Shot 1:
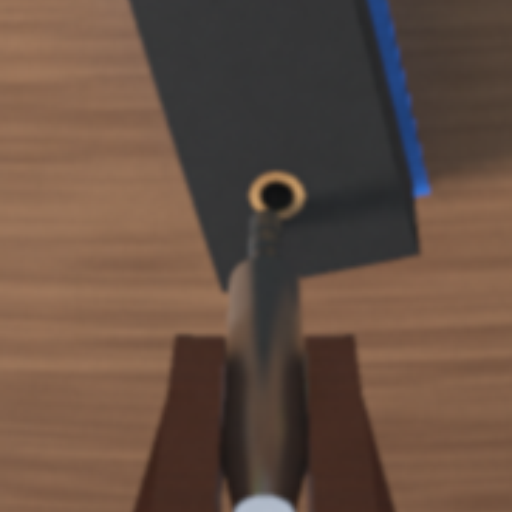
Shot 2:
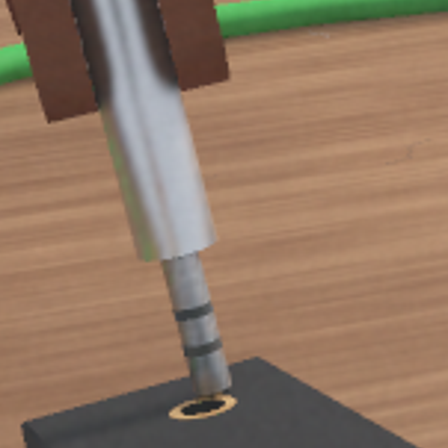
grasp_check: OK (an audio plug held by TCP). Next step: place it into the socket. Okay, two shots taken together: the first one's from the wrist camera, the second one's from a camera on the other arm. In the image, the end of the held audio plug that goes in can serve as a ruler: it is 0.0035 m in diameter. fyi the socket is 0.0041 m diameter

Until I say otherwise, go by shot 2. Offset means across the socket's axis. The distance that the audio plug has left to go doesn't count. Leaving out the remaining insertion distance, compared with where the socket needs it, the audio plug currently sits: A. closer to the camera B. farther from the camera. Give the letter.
B
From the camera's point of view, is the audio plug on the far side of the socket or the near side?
The far side
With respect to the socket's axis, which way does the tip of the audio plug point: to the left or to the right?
Right
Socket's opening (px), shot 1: [277, 195]
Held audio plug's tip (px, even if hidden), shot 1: [265, 219]
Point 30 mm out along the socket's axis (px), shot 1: [260, 353]
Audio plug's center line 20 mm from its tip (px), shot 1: [265, 317]
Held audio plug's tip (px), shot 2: [214, 393]
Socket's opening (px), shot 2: [203, 407]
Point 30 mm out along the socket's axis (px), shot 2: [139, 79]
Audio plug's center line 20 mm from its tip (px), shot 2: [161, 184]
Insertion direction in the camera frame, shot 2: [0.16, 0.97, 0.18]
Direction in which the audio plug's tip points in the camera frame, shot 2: [0.21, 0.96, 0.20]
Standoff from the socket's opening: 0.2 mm
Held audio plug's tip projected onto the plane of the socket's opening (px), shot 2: [214, 395]
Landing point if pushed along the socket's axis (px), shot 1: [265, 218]
